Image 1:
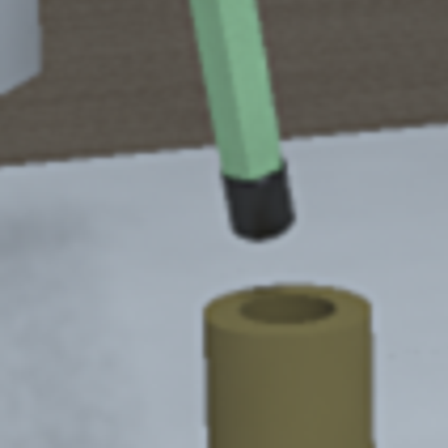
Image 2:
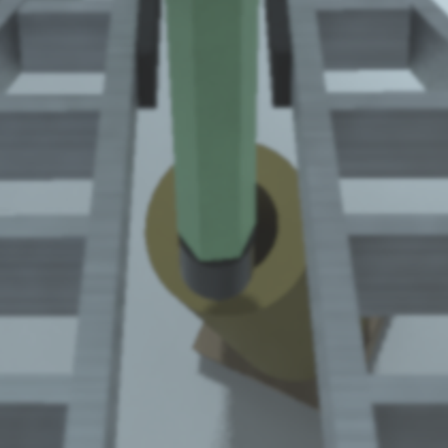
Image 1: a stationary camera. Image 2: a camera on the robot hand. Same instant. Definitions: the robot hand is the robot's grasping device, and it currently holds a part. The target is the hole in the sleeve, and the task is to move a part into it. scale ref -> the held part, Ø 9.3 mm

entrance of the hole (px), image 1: [287, 309]
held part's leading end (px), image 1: [264, 228]
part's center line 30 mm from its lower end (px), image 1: [230, 41]
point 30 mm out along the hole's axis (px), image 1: [282, 96]
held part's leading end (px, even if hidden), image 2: [216, 268]
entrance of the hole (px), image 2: [228, 225]
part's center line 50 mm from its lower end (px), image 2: [213, 41]
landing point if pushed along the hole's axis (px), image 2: [233, 285]
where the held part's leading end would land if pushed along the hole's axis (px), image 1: [265, 294]
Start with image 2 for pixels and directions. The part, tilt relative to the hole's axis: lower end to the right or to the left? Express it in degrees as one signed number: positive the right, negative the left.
-12
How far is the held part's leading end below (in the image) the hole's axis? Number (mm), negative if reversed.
8
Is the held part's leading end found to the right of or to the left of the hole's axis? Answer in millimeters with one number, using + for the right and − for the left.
0
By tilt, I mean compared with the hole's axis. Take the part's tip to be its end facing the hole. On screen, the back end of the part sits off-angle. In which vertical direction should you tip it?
Down
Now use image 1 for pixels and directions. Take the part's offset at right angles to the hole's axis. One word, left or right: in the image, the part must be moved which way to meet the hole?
right
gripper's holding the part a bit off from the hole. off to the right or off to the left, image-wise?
to the left
